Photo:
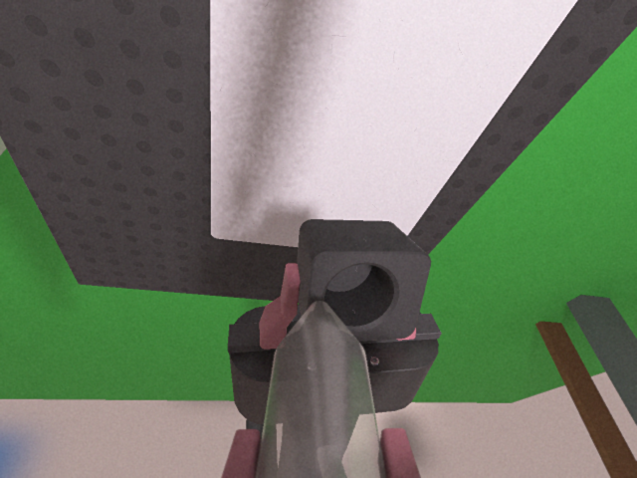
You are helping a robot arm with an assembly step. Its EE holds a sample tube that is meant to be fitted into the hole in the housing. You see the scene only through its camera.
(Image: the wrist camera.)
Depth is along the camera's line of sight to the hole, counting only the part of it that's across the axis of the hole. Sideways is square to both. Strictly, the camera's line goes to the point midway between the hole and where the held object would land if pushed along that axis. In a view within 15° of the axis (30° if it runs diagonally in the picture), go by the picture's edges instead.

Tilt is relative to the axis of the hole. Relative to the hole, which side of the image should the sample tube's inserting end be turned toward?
Left
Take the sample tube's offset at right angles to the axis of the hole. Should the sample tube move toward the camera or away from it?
away
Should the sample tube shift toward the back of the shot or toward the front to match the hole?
Toward the back
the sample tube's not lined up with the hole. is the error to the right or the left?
to the left
